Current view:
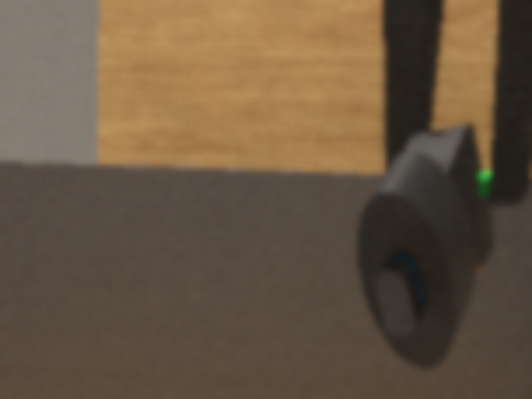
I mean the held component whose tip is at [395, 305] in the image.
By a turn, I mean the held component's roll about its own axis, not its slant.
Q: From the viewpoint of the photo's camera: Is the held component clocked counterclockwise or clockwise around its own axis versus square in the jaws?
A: Counterclockwise

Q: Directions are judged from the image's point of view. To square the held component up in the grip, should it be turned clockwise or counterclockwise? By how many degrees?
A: 6 degrees clockwise

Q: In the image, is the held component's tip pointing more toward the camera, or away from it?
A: Toward
